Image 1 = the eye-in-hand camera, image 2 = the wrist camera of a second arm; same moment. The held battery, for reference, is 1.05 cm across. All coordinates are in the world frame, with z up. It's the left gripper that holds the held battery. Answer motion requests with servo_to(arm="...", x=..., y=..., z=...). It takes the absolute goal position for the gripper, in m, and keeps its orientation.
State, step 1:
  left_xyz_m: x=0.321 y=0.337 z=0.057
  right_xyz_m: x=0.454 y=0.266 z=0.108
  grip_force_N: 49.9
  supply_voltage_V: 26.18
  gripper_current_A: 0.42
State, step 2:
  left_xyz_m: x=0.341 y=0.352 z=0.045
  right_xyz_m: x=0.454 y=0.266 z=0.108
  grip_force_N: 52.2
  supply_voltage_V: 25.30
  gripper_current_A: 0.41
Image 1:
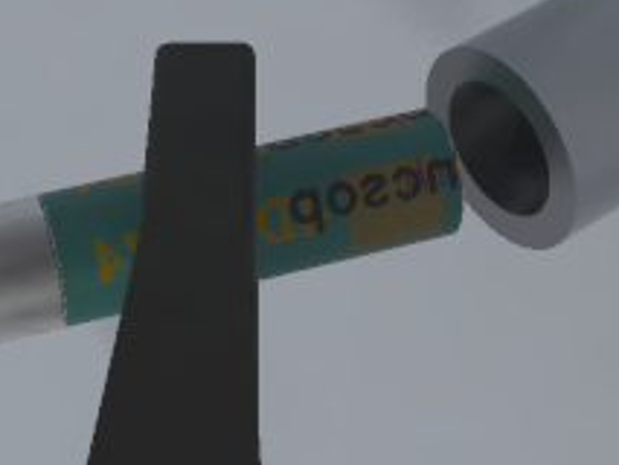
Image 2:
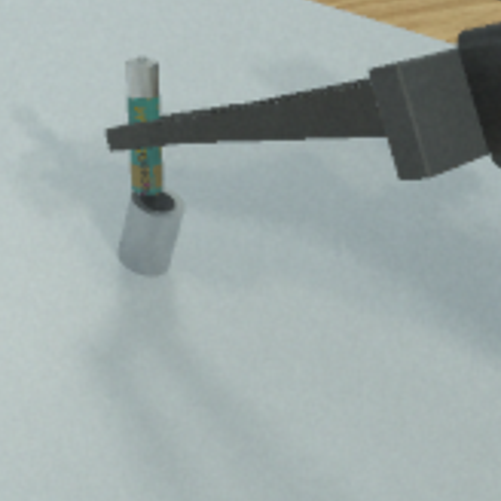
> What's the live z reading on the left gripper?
0.045
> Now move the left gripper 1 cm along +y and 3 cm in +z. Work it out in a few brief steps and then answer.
Now at x=0.341 y=0.352 z=0.045
Move by x=0.000 y=0.010 z=0.030
x: 0.341 + 0.000 = 0.341
y: 0.352 + 0.010 = 0.362
z: 0.045 + 0.030 = 0.075
So: servo_to(arm="left", x=0.341, y=0.362, z=0.075)
